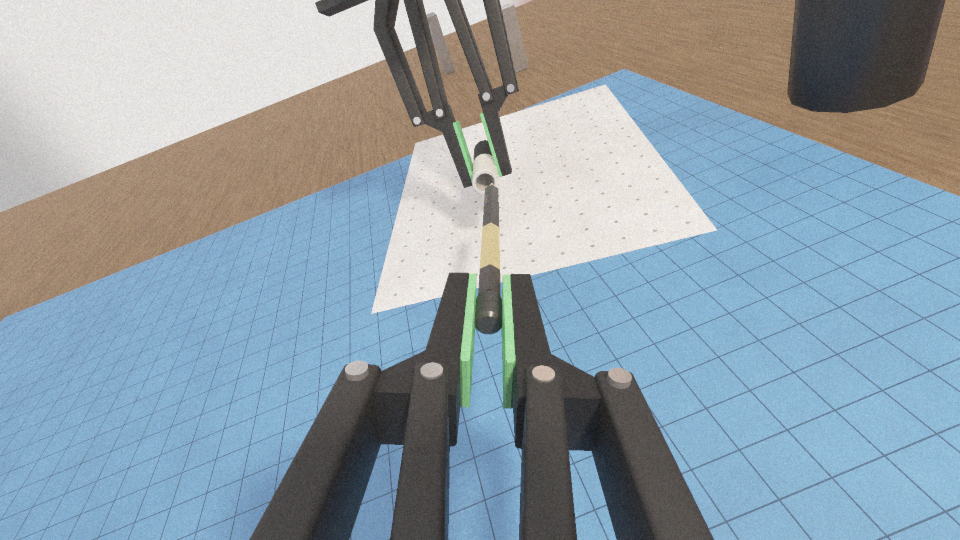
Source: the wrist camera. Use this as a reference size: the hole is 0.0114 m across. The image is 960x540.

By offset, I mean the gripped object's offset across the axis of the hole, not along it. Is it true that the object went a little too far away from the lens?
No
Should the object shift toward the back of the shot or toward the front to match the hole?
Toward the back
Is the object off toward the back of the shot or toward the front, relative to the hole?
Toward the front
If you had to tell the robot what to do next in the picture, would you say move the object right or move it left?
I'd say move it left.
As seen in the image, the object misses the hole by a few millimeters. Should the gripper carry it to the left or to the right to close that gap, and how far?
To the left, 4 mm
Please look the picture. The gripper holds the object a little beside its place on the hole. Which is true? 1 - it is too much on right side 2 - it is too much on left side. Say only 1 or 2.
1
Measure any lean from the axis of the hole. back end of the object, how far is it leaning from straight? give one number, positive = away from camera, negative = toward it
-4°
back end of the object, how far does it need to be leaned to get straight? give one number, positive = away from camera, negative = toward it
+4°
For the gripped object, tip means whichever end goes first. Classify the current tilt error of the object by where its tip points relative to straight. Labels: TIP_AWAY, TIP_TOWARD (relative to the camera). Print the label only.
TIP_AWAY
